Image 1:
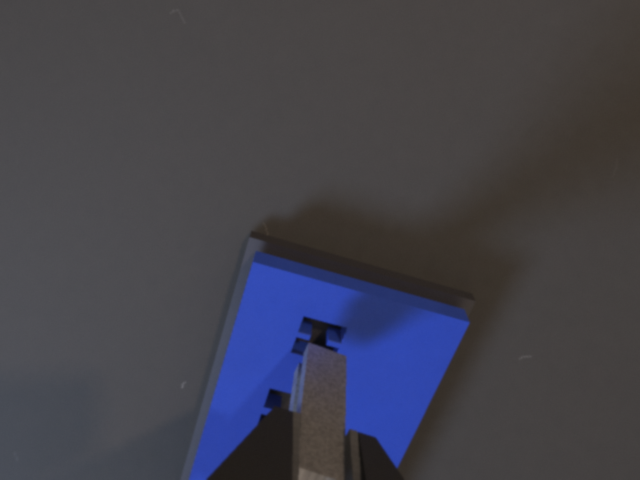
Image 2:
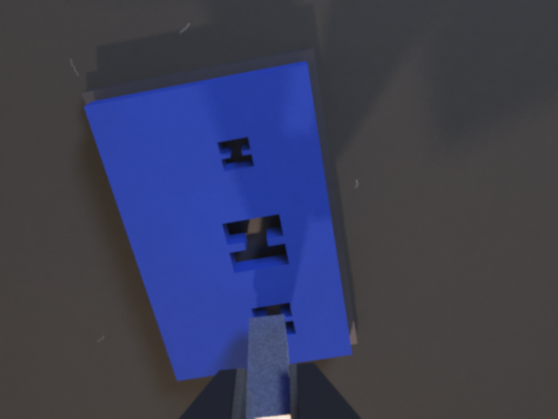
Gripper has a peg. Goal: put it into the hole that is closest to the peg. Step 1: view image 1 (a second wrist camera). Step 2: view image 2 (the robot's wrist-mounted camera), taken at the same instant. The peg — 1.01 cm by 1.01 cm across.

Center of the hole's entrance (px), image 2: (273, 321)
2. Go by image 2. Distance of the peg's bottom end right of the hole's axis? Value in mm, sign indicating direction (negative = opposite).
-1.5
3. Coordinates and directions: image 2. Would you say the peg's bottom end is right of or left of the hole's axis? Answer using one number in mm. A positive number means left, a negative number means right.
1.5
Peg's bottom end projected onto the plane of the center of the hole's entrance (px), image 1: (320, 348)
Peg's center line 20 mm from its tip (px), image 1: (315, 422)
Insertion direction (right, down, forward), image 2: [-0.01, -0.40, 0.92]
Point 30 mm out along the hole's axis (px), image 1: (316, 422)
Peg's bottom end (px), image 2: (268, 330)
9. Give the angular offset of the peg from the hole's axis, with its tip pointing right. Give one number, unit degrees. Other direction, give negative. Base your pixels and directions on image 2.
-1
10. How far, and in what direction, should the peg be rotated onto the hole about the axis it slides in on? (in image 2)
4 degrees counterclockwise
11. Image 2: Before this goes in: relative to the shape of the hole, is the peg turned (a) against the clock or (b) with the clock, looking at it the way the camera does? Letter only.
b
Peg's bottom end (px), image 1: (320, 364)
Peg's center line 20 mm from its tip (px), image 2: (269, 377)
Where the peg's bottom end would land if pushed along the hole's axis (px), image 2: (268, 316)
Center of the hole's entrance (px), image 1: (318, 340)
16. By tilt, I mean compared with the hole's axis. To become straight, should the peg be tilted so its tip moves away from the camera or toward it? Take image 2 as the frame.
It should be tilted so its tip moves toward the camera.
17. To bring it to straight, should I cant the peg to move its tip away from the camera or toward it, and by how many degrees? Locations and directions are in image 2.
Tip toward the camera, 2°
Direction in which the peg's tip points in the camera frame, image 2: [-0.04, -0.37, 0.93]
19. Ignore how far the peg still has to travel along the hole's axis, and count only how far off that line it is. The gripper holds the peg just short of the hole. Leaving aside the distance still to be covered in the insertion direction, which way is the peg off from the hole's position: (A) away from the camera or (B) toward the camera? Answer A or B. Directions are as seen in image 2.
B
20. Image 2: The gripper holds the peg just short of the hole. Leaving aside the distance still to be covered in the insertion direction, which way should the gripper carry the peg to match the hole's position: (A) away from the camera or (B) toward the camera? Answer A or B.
A
